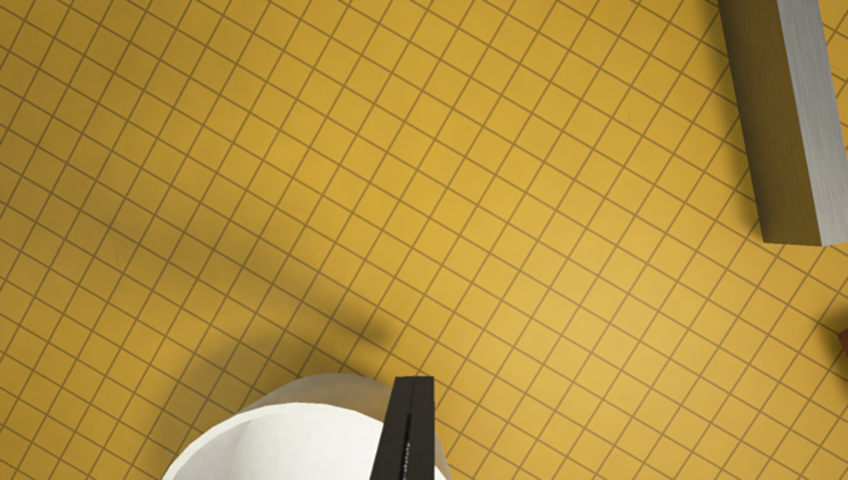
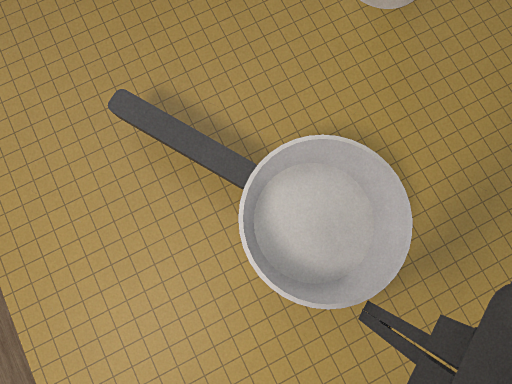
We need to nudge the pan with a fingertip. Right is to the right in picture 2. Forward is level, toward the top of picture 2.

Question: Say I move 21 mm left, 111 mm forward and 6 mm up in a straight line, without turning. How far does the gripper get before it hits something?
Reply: About 6 mm
